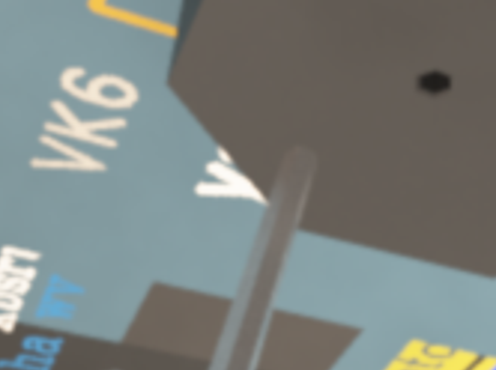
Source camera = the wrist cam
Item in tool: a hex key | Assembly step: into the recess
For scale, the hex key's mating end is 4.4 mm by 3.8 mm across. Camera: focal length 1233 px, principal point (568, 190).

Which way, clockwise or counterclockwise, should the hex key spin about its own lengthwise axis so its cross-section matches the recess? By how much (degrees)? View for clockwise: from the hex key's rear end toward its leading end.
Unclear from this view: probably between 9 degrees clockwise and 25 degrees counterclockwise. I'd look again from closer, or from another side.

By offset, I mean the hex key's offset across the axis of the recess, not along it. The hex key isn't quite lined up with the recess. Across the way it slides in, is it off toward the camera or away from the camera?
toward

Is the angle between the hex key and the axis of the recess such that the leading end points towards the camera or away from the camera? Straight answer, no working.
Away

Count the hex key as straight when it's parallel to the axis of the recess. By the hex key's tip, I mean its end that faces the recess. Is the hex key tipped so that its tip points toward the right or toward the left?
Its tip points toward the right.

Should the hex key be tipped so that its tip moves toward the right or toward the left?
Its tip should move toward the left.

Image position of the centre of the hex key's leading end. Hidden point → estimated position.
(300, 158)

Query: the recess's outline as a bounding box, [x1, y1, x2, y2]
[419, 73, 451, 96]

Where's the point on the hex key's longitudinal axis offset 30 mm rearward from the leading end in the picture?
(255, 298)

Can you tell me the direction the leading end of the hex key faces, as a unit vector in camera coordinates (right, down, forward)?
[-0.02, -0.52, 0.85]

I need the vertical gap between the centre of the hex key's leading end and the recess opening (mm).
15.4 mm

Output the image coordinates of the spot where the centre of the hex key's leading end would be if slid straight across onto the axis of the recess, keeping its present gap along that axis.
(433, 173)
